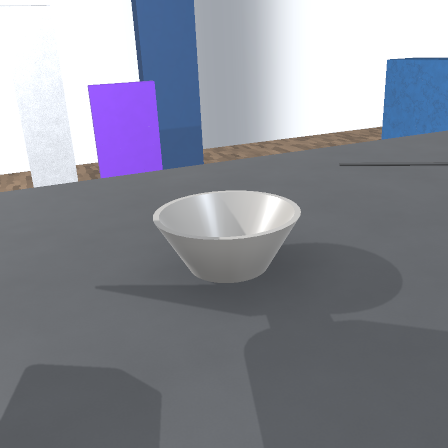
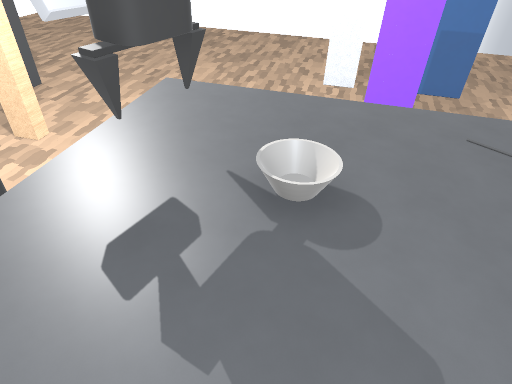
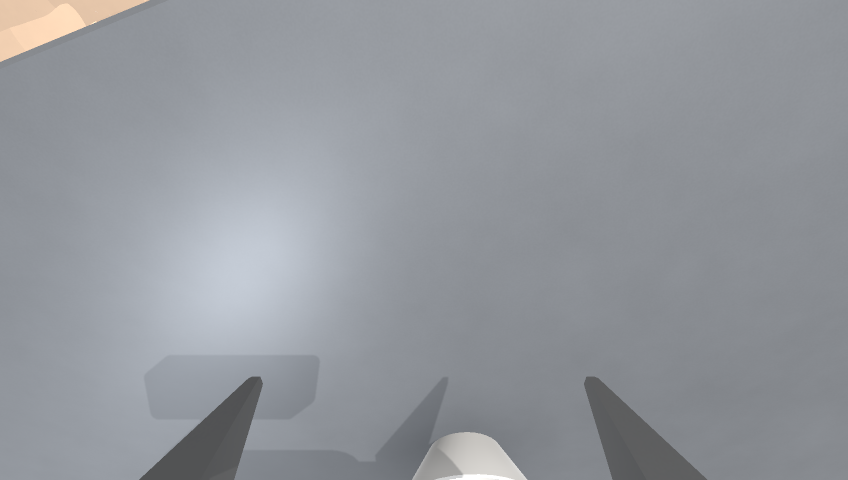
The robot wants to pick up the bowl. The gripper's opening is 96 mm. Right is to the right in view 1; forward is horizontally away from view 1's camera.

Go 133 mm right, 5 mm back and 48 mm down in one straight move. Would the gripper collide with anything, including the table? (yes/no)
yes
